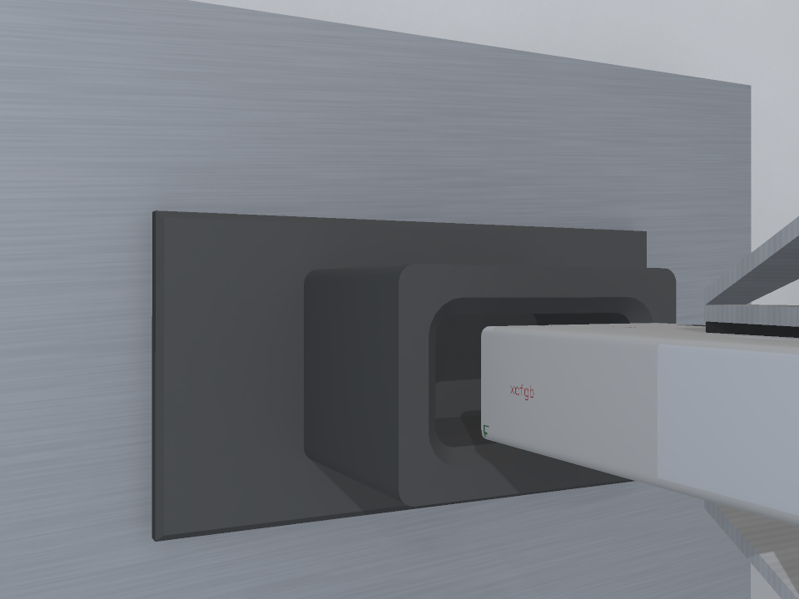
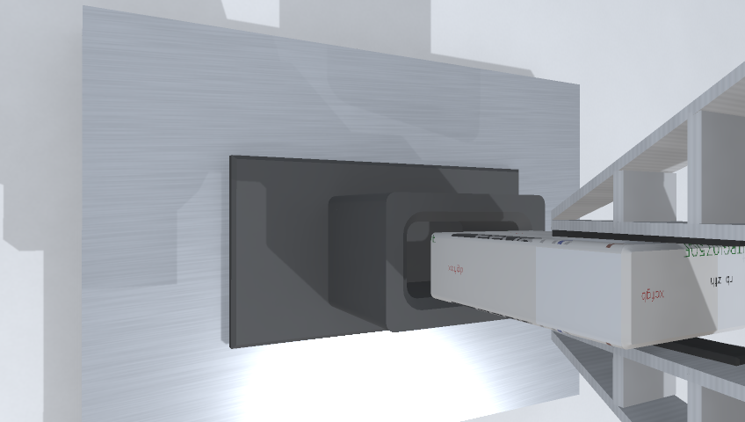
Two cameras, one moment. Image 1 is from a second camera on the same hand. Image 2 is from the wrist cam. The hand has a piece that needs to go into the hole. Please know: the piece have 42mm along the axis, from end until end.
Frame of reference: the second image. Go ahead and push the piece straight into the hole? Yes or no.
Yes. It's lined up and straight, so guide it straight in.

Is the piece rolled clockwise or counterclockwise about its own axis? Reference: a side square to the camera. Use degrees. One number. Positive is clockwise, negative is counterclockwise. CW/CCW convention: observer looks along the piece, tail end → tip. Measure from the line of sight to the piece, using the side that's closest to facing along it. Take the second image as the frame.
-9

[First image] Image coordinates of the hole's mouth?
(549, 377)

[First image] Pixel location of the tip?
(573, 377)

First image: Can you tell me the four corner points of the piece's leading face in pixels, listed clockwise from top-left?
(483, 332), (653, 328), (653, 417), (483, 431)

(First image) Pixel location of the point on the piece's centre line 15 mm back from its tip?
(667, 390)

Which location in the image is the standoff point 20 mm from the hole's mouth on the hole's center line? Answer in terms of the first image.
(672, 396)

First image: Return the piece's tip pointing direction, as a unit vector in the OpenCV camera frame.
[-0.46, 0.00, 0.89]

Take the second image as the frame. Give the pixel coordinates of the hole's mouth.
(472, 258)

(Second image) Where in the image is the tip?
(483, 262)

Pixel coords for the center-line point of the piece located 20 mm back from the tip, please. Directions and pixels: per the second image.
(562, 272)

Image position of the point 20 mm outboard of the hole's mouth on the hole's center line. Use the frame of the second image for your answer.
(545, 268)

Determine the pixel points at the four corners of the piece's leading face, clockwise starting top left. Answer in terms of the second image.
(432, 236), (530, 233), (530, 285), (432, 293)

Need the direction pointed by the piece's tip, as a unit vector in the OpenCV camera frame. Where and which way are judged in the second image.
[-0.45, 0.00, 0.89]

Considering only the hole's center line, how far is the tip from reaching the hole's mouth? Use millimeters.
4 mm

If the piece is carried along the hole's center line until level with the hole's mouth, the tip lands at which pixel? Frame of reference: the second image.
(471, 260)

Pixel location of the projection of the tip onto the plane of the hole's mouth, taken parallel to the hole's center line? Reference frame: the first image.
(551, 374)
